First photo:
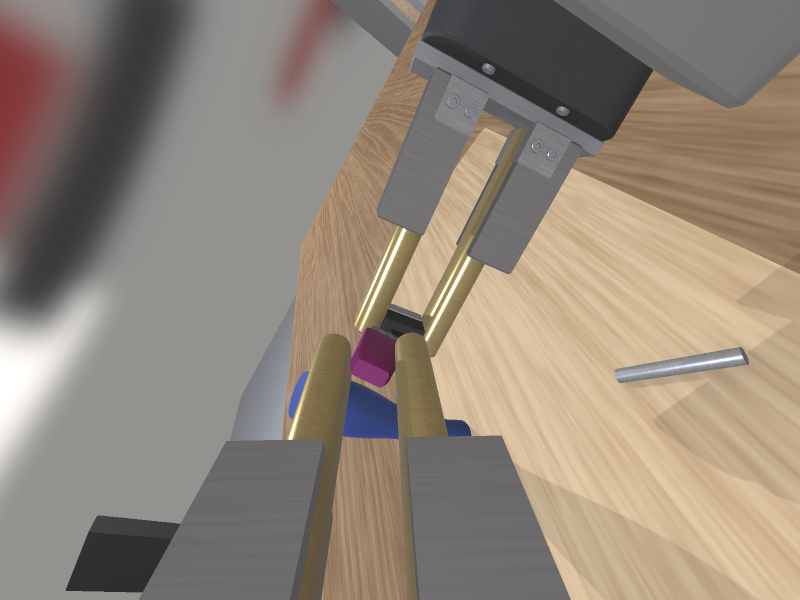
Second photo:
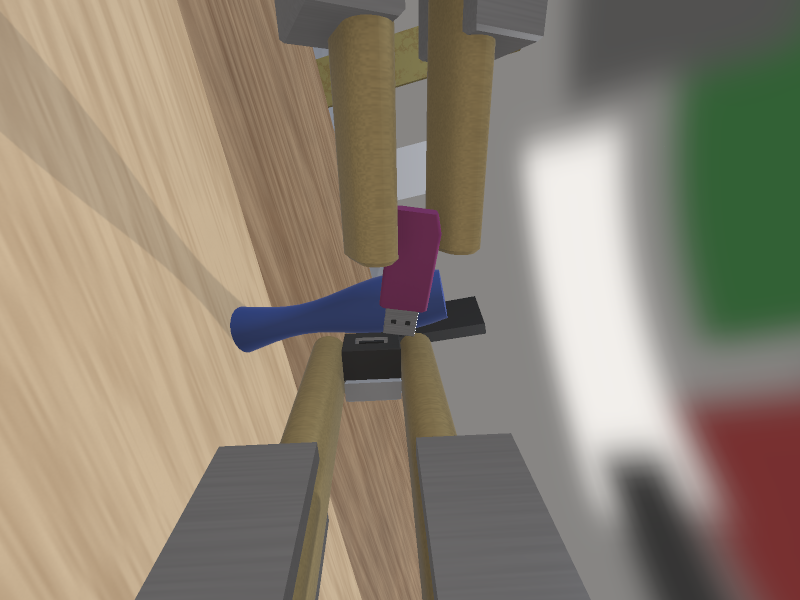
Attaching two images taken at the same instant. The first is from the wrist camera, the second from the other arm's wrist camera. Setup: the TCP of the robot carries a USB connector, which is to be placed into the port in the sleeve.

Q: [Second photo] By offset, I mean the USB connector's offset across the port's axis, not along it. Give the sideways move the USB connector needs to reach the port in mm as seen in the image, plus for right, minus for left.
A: -10.6 mm
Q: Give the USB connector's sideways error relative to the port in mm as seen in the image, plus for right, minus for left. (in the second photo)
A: +10.6 mm
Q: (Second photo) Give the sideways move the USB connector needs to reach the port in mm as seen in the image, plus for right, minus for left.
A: -10.6 mm
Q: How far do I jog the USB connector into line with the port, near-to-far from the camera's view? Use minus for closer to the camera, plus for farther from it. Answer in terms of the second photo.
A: -0.9 mm
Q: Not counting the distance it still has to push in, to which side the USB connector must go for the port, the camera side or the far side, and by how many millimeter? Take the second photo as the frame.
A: To the camera side, 0.9 mm.
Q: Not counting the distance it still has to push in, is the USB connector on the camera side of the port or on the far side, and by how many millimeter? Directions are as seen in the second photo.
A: On the far side, 0.9 mm.
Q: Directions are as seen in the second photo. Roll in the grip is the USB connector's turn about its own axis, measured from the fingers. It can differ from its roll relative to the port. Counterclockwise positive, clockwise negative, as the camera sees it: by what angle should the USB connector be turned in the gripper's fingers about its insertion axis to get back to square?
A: 27°
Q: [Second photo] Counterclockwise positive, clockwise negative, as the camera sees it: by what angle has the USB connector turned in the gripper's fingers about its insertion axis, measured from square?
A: -27°
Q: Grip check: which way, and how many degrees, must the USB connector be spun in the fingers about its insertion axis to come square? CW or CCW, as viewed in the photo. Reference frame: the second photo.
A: CCW 27°
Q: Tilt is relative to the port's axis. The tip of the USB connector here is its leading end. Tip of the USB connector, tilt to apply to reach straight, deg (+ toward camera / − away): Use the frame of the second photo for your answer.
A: 6°
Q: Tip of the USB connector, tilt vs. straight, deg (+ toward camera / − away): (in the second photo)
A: -6°
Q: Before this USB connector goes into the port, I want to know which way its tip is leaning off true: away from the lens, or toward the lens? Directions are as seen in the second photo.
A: Away from the lens
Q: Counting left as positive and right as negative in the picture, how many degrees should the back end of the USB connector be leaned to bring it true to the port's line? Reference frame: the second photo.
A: 8°
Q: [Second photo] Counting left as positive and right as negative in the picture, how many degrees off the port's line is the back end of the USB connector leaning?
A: -8°
